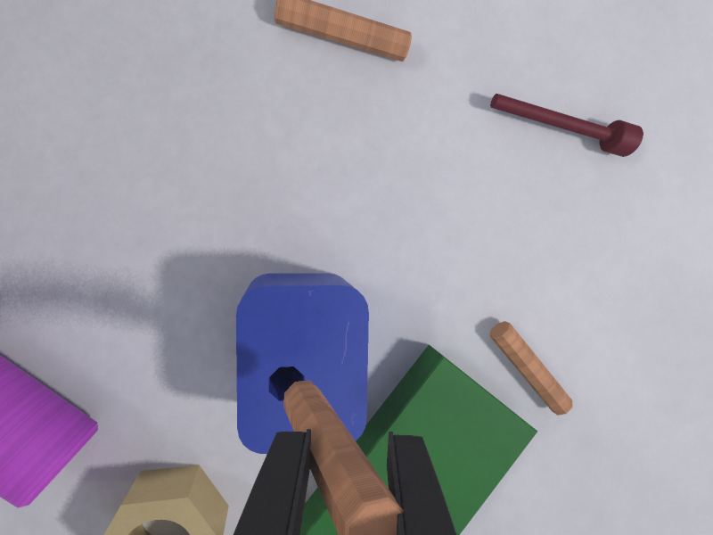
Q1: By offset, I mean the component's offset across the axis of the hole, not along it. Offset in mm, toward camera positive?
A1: 3.5 mm
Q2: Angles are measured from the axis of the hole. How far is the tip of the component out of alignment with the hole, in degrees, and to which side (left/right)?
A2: 10 degrees, left
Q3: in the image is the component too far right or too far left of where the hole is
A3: too far right
